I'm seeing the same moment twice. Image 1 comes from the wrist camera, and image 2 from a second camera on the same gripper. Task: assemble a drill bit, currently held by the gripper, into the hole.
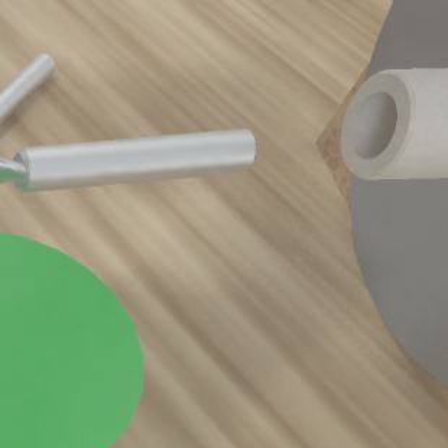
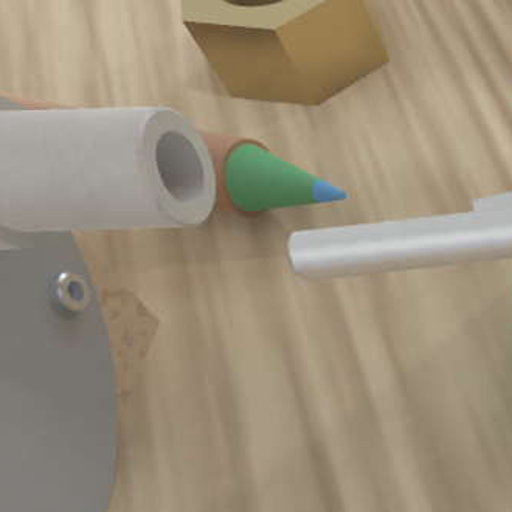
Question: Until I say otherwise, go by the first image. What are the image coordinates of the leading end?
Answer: (245, 150)
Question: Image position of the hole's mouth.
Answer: (373, 125)
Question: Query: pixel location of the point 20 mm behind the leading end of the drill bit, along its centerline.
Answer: (115, 162)
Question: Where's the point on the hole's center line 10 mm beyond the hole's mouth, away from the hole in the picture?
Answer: (299, 127)
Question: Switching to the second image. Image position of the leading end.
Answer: (297, 257)
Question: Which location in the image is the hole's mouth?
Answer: (181, 168)
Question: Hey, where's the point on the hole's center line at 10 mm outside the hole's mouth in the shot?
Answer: (264, 165)
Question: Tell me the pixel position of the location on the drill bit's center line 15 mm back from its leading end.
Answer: (417, 243)
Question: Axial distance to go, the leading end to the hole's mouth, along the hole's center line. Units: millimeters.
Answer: 11 mm
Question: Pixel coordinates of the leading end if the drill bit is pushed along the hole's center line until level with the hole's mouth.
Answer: (210, 260)
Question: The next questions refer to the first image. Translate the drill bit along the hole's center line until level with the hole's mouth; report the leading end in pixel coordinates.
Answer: (319, 149)
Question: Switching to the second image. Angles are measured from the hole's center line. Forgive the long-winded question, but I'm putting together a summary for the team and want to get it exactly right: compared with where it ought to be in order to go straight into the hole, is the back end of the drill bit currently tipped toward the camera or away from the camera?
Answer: Away
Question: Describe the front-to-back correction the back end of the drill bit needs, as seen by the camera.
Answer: Leaning toward the camera
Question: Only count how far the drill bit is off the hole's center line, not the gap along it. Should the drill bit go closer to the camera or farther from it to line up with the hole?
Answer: Closer
